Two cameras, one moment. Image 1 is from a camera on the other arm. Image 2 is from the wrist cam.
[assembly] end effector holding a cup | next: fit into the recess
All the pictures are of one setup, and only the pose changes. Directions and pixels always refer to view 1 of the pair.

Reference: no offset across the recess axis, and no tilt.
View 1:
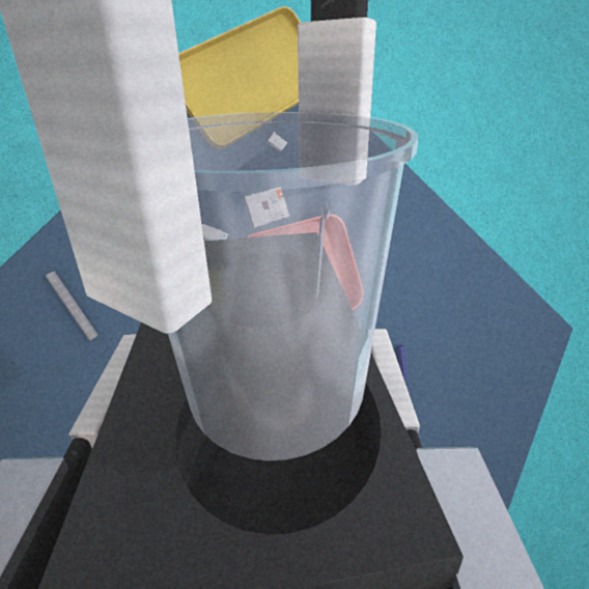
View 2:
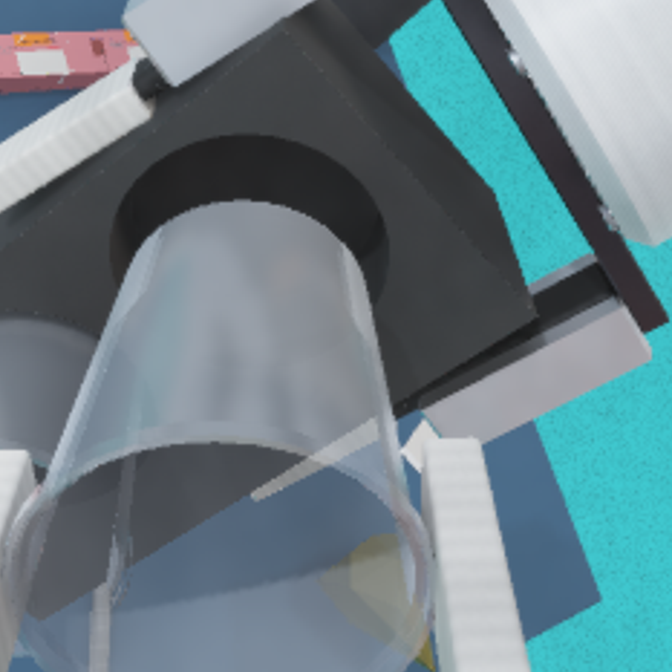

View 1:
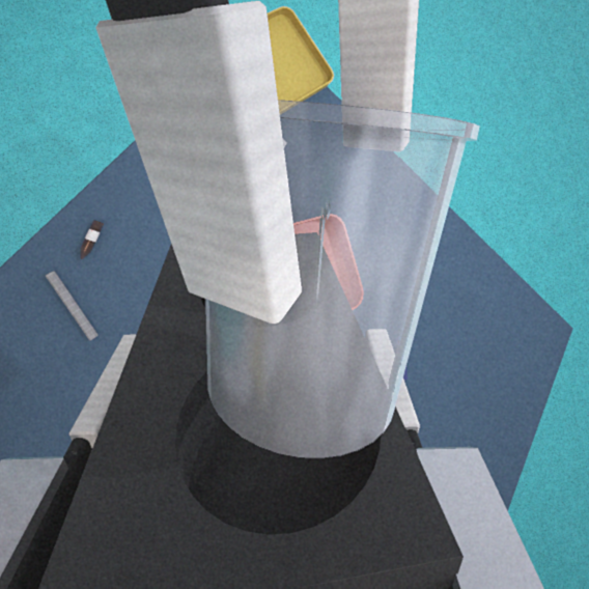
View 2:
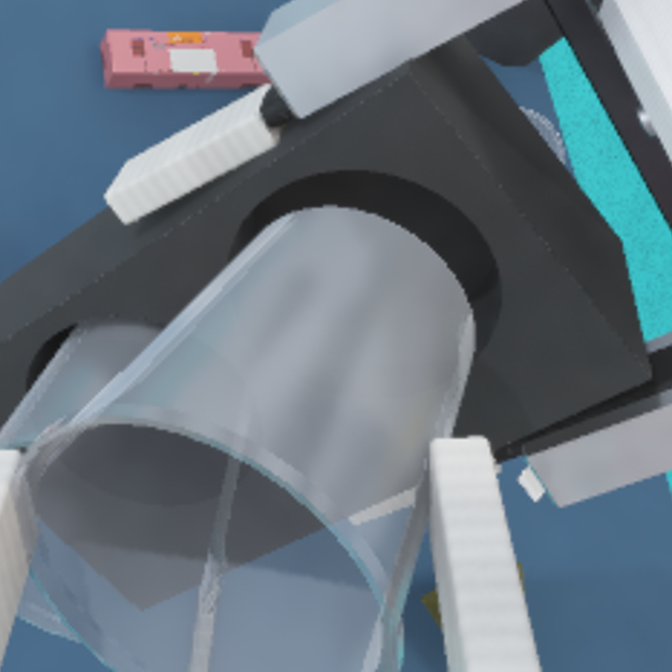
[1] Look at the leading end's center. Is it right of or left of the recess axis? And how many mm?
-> 5.5 mm right
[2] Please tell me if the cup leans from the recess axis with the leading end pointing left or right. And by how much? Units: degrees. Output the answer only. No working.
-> 6.9° left
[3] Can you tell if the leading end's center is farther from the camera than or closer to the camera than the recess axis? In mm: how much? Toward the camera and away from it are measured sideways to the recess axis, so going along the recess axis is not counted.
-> 4.1 mm closer
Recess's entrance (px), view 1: (278, 412)
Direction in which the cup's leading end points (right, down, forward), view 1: [-0.09, 0.97, 0.22]

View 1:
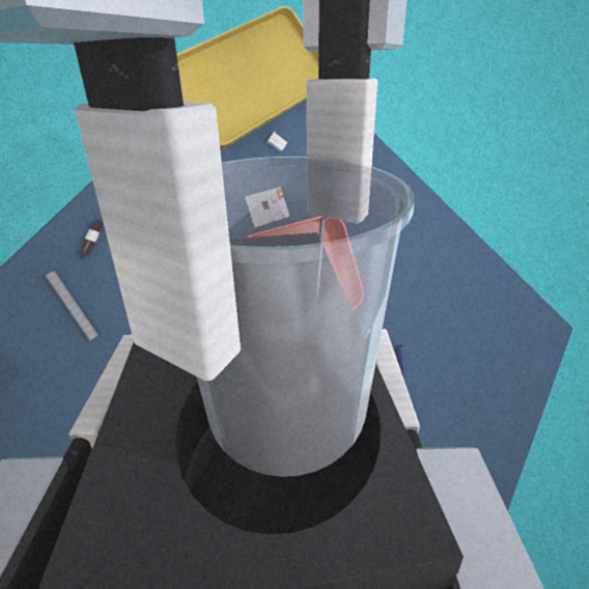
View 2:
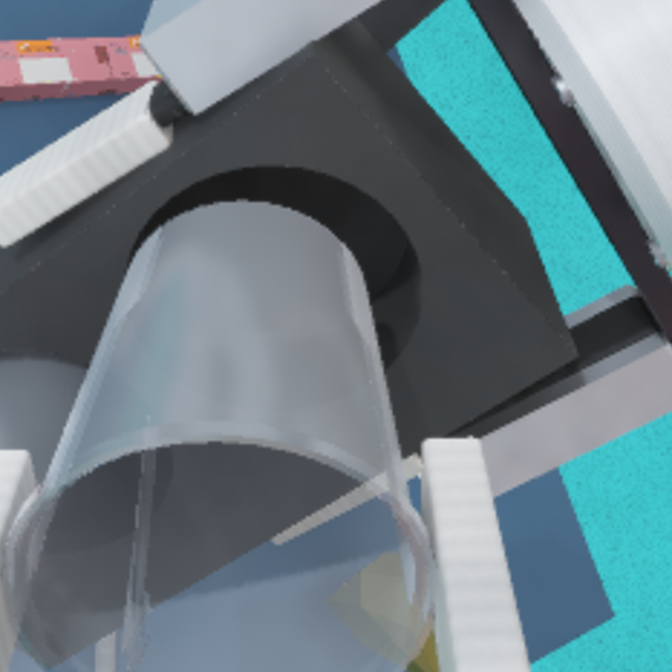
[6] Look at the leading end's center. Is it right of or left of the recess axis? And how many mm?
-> 2.3 mm right
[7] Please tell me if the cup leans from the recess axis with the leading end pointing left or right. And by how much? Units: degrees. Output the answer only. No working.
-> 0.0°
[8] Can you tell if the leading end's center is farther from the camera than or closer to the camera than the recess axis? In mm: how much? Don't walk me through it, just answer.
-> 3.9 mm farther
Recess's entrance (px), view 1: (278, 412)
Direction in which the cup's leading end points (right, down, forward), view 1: [0.02, 0.92, 0.40]
